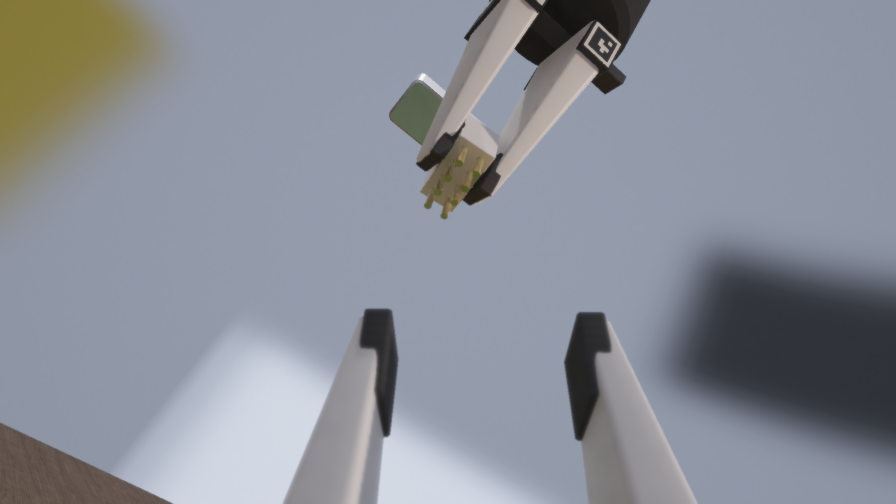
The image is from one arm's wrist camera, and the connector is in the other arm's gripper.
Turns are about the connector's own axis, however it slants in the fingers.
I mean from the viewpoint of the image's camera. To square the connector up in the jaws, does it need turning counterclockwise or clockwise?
Clockwise
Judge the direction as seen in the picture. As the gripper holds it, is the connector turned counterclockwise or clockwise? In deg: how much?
5° counterclockwise
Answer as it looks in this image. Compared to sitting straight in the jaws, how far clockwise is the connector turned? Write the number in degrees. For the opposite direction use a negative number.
-5
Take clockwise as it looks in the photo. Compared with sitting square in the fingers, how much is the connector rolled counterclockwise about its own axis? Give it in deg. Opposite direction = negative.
5
